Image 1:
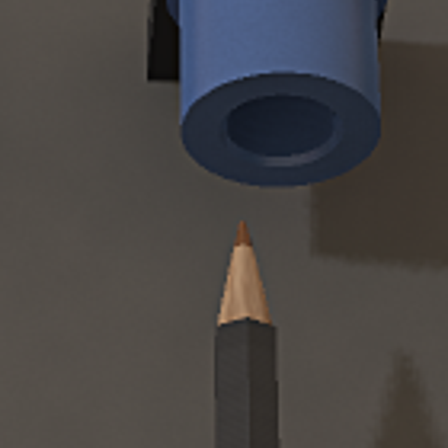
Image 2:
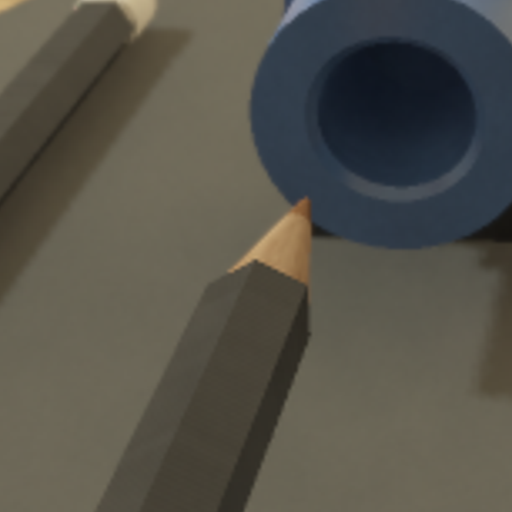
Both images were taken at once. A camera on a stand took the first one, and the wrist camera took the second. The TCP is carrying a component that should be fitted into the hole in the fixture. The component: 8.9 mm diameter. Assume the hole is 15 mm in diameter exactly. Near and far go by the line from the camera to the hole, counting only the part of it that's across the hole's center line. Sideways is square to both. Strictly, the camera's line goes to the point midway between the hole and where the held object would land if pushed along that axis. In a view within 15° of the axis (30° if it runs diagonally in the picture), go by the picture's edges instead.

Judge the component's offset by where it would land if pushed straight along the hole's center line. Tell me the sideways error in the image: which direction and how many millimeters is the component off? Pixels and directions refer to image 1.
Left, 5 mm
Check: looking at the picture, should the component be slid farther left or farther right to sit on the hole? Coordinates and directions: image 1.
Farther right
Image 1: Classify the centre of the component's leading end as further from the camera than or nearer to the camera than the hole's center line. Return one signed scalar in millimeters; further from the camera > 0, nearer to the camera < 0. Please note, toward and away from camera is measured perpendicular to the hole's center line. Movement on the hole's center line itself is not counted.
1
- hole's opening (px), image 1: (280, 131)
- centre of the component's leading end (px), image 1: (242, 223)
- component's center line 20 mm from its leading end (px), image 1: (245, 351)
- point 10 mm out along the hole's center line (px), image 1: (282, 192)
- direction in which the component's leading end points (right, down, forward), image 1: [0.04, -0.82, 0.58]
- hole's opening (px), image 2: (395, 120)
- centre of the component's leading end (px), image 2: (305, 203)
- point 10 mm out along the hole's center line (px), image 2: (376, 169)
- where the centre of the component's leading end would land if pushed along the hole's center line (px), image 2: (338, 129)
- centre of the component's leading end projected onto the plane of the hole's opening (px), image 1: (240, 134)
